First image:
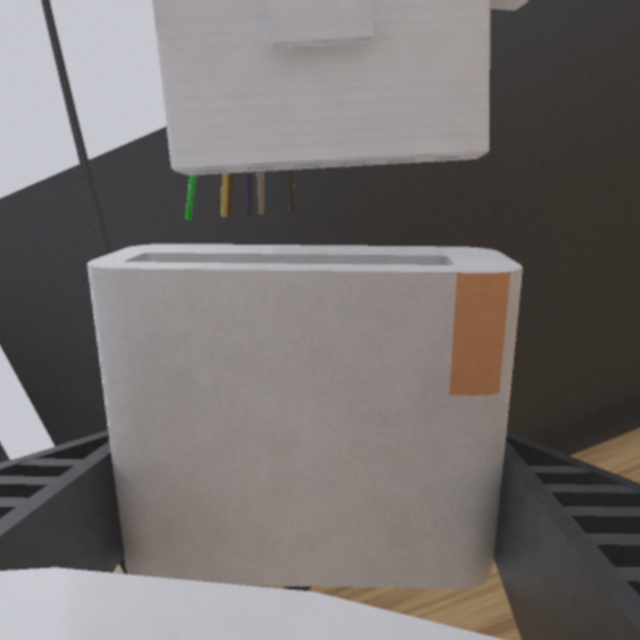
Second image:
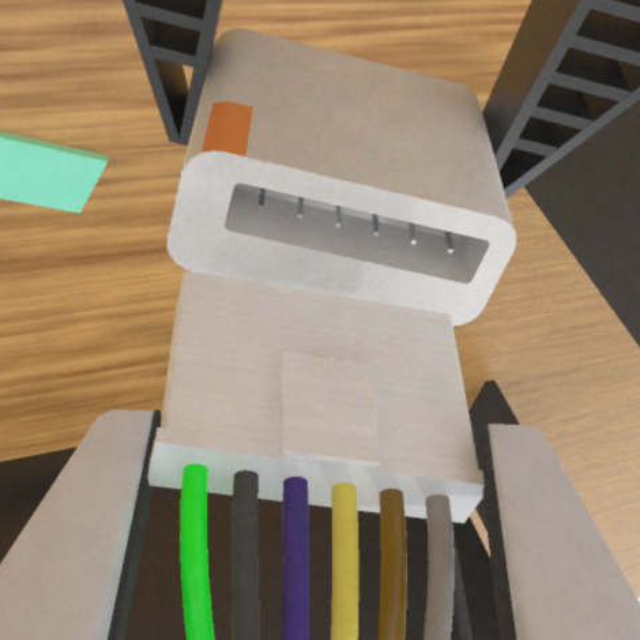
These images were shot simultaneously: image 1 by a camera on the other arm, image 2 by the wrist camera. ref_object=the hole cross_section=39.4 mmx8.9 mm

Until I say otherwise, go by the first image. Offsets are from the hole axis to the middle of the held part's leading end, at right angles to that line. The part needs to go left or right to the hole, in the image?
Left
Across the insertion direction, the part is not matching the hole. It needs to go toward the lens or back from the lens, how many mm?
Toward the lens, 7 mm.
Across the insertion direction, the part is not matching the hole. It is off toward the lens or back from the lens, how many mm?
Back from the lens, 7 mm.
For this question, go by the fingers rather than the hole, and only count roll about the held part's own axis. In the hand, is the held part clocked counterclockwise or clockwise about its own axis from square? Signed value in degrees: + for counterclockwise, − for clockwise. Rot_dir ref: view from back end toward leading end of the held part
-14
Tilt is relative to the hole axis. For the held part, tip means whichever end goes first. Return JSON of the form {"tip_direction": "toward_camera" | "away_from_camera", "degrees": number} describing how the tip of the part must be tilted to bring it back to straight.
{"tip_direction": "away_from_camera", "degrees": 5}
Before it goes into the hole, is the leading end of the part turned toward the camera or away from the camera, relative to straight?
toward
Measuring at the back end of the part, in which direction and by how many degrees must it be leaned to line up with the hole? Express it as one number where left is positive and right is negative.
-3°
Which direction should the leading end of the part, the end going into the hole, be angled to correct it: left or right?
left
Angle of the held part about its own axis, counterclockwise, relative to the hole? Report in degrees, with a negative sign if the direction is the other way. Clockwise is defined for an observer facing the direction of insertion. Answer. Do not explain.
1
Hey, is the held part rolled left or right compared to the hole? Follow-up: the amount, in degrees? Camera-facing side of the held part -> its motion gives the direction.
Right, 1 degree
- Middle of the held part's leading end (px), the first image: (330,164)
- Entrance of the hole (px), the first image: (291,258)
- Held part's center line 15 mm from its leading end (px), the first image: (323,34)
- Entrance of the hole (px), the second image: (357,235)
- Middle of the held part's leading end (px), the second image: (314,311)
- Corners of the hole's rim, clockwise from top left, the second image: (235,181), (491,241), (470,284), (222,229)
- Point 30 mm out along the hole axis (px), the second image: (362,383)
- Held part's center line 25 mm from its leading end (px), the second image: (319,462)
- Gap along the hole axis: 11 mm
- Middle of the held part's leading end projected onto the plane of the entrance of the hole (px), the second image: (316,263)
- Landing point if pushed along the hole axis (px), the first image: (330,251)
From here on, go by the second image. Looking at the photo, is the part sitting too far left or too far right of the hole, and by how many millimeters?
Too far left, 6 mm
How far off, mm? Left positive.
6 mm
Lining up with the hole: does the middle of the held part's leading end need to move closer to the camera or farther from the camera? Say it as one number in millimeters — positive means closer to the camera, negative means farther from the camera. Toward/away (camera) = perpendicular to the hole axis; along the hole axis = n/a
5
